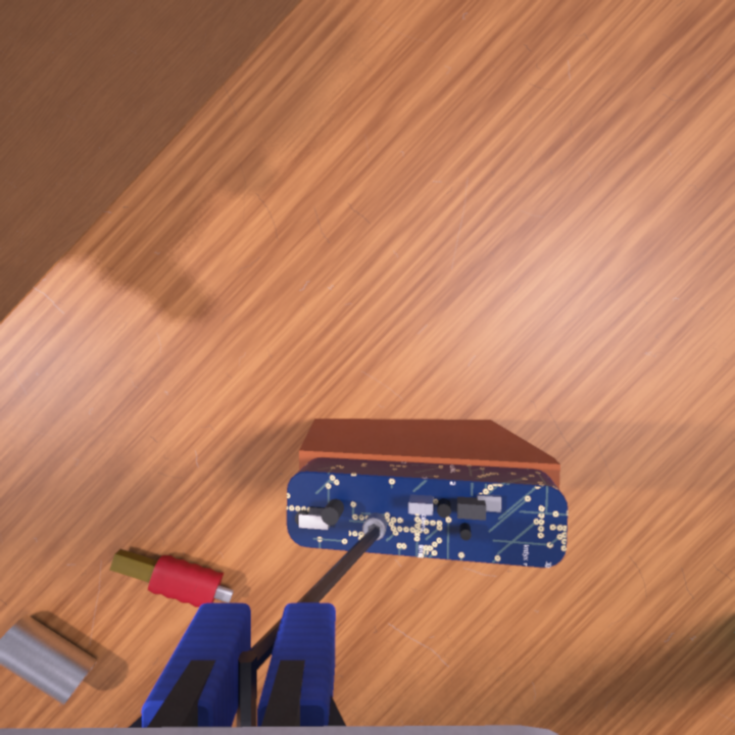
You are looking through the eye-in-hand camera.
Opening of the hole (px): (373, 529)
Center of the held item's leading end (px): (375, 532)
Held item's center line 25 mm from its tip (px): (344, 564)
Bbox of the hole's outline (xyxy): [367, 523, 379, 536]
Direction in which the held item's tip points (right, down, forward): [0.36, -0.04, 0.93]
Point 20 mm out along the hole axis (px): (363, 557)
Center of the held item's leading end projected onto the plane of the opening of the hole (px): (376, 528)
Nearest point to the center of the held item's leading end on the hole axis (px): (372, 533)
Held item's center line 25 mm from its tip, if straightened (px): (362, 568)
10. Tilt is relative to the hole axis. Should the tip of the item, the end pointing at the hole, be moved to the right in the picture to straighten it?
No
